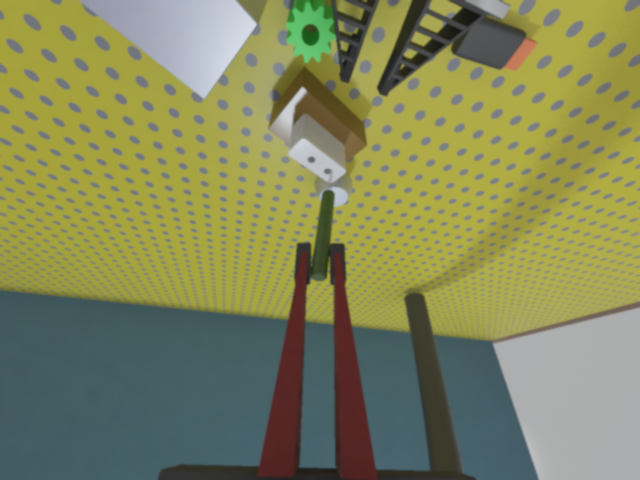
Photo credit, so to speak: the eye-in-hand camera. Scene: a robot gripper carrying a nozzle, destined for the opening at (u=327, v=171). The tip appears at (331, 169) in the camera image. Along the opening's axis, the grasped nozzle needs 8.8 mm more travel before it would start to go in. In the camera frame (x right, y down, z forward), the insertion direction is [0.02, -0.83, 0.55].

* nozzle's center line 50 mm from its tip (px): (325, 217)
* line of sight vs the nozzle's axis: 35 deg
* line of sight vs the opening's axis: 42 deg
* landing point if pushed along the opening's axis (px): (331, 162)
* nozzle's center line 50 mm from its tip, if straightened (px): (332, 222)

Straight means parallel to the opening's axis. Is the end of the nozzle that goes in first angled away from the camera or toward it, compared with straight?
away

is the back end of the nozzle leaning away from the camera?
no

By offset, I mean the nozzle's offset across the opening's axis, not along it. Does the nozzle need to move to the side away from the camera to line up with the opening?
Yes

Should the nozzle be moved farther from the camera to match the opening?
Yes
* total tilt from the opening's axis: 8 deg
